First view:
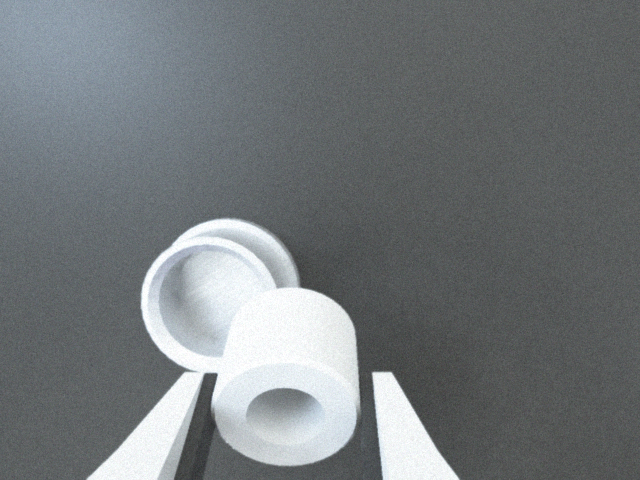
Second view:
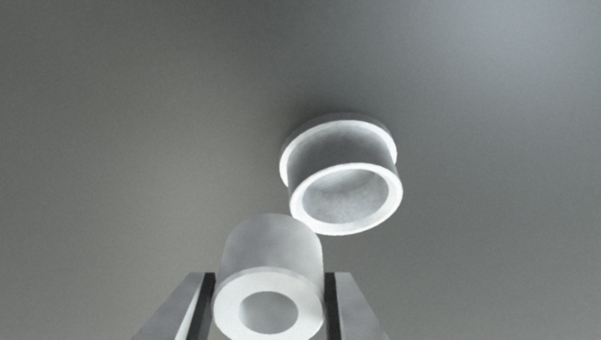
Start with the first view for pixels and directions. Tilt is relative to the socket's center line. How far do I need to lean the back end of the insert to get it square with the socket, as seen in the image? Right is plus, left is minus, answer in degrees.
-5.1°
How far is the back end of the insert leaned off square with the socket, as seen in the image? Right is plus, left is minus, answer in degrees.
5.1°
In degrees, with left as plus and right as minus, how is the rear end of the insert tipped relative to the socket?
-5.1°
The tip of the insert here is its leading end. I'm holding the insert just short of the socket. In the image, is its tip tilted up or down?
Up
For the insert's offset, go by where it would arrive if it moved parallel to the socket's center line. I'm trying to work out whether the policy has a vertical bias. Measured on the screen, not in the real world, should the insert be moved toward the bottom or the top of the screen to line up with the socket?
Top
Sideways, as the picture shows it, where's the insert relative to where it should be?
Too far right
